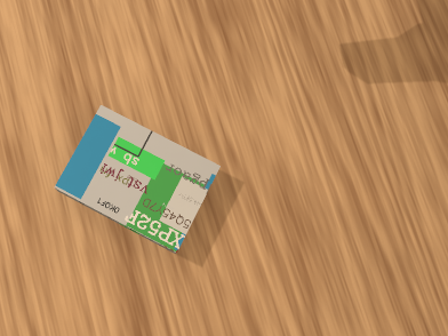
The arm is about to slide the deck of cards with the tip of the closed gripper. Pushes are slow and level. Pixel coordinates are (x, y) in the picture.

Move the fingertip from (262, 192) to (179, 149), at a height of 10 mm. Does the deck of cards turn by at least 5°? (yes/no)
yes
